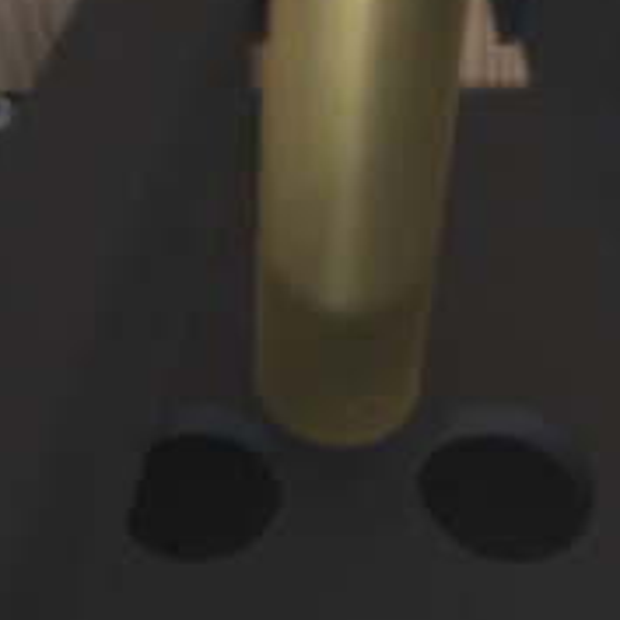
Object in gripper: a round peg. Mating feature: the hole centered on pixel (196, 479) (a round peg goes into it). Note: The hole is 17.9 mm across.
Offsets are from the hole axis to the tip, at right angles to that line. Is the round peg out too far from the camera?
Yes
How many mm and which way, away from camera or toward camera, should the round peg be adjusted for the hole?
7.4 mm toward the camera.
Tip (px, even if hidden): [336, 384]
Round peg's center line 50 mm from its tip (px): [365, 18]
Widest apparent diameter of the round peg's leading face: 134 px
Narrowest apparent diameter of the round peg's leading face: 111 px
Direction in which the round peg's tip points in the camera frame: [0.00, 0.79, 0.61]
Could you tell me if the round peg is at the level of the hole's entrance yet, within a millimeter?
No
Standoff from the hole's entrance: 6.3 mm
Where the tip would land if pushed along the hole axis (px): [333, 420]
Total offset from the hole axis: 15.9 mm
